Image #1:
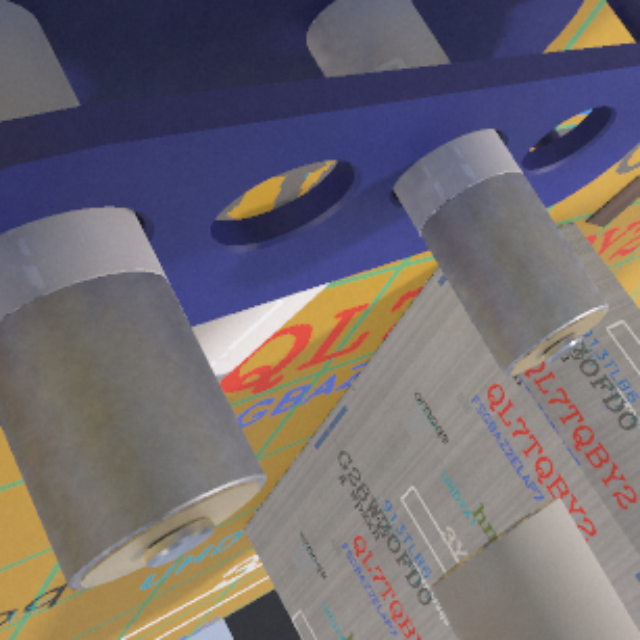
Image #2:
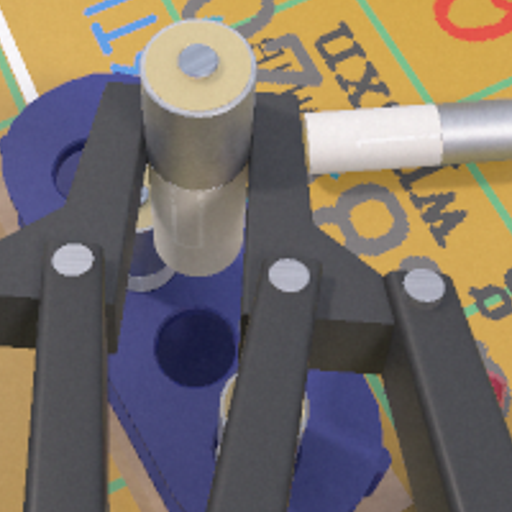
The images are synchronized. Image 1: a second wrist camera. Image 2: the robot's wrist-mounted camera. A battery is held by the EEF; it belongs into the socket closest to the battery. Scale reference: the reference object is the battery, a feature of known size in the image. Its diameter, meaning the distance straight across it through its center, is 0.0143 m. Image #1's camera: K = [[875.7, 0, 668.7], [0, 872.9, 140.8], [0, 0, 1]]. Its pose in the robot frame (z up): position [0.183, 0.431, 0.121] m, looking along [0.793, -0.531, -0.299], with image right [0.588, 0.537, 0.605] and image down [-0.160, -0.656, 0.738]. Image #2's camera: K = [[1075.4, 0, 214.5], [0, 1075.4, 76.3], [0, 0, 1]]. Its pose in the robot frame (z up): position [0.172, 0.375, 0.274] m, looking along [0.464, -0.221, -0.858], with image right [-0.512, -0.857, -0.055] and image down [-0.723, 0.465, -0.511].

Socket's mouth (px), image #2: (196, 346)
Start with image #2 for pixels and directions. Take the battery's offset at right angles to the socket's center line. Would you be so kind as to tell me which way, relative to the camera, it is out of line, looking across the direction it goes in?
Away from the camera
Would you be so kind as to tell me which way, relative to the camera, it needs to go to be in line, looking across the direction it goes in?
Toward the camera
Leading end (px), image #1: (495, 538)
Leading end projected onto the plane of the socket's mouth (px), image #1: (311, 213)
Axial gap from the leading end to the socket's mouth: 39 mm
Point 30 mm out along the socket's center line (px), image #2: (196, 285)
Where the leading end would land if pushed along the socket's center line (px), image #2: (198, 322)
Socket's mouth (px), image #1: (288, 207)
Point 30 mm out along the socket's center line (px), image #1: (429, 459)
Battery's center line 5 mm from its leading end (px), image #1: (521, 584)
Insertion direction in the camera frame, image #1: [-0.56, -0.79, 0.26]
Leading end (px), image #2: (198, 235)
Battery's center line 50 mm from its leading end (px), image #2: (198, 64)
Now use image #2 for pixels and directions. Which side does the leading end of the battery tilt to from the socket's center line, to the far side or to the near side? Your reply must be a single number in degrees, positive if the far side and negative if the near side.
+1
